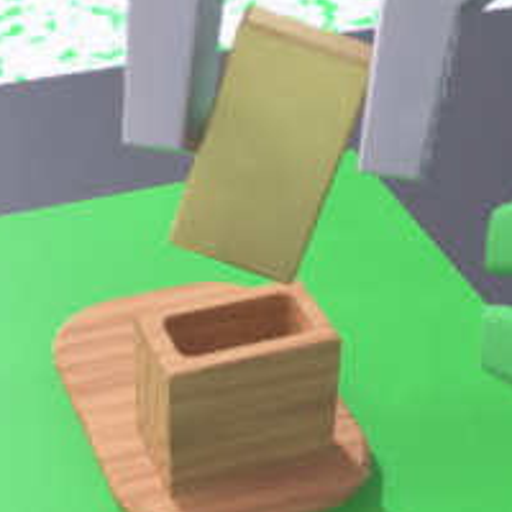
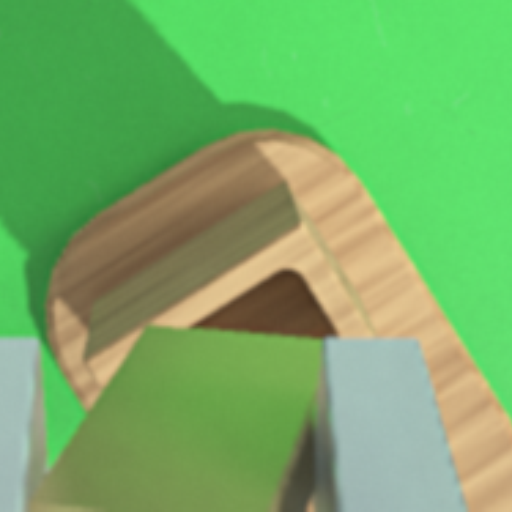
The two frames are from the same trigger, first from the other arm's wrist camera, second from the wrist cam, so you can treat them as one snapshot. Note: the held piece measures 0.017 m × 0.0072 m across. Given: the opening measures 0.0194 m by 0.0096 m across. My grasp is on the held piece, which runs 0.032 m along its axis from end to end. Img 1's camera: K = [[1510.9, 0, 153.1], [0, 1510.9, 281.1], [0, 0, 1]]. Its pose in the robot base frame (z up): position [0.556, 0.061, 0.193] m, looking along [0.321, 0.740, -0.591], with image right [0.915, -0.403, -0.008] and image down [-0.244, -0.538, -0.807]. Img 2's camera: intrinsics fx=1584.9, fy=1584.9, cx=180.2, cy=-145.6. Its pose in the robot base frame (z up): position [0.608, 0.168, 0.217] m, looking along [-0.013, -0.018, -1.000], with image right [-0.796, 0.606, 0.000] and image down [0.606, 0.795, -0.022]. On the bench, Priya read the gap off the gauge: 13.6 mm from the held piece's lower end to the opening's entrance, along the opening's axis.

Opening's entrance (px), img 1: (237, 324)
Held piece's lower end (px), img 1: (233, 255)
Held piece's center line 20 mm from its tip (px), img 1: (281, 119)
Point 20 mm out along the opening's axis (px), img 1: (240, 200)
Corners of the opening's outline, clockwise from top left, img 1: (158, 317), (289, 290), (316, 330), (181, 359)
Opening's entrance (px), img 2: (233, 358)
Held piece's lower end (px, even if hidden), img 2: (241, 369)
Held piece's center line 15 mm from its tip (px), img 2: (200, 452)
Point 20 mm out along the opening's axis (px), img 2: (241, 431)
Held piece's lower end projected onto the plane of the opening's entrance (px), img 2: (236, 325)
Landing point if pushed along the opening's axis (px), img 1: (230, 337)
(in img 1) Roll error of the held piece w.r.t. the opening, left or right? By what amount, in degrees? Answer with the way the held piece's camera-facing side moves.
Left, 32.2°
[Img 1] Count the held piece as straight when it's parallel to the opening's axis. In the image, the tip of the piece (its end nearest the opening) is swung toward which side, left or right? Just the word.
left
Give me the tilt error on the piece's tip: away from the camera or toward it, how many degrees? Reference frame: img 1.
Toward the camera, 5.4°
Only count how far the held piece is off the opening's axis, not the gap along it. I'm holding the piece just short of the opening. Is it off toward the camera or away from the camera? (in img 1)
It's off toward the camera.
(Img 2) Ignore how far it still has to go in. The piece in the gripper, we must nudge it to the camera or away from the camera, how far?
Away from the camera, 3.0 mm.
